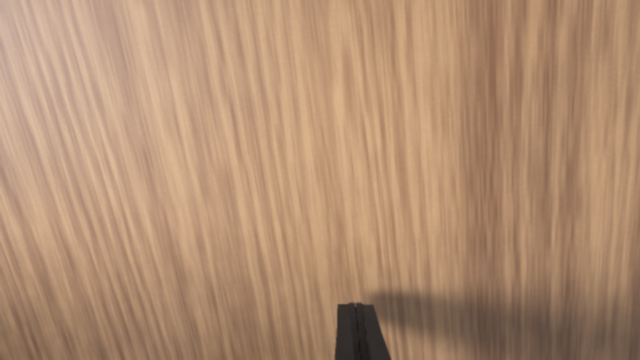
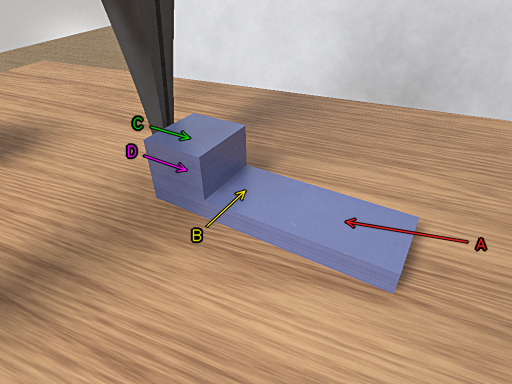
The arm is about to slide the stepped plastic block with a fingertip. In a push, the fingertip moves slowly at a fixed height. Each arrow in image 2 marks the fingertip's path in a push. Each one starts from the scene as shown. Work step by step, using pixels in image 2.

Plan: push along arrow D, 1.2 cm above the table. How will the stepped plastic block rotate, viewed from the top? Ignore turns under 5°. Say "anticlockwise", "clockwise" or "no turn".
Center of mass: (245, 186)
Path: (144, 155) to (185, 170)
The line of the push goes through the center of mass.
That leaves almost no lever to turn it.
Answer: no turn

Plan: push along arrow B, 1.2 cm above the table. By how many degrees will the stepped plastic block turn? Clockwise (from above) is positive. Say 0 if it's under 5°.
Center of mass: (245, 186)
Path: (206, 226) to (244, 191)
The line of the push goes through the center of mass.
That leaves almost no lever to turn it.
Answer: 0
